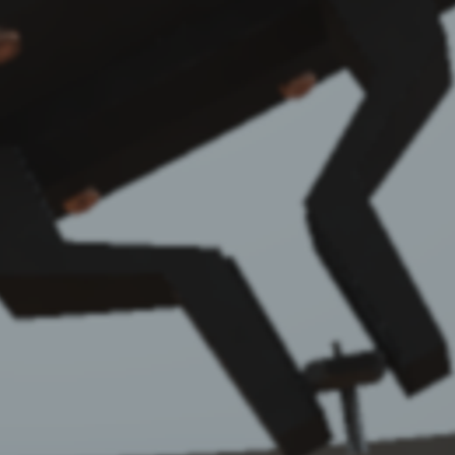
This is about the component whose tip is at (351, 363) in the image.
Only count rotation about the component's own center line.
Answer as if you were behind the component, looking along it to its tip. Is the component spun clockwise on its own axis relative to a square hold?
No
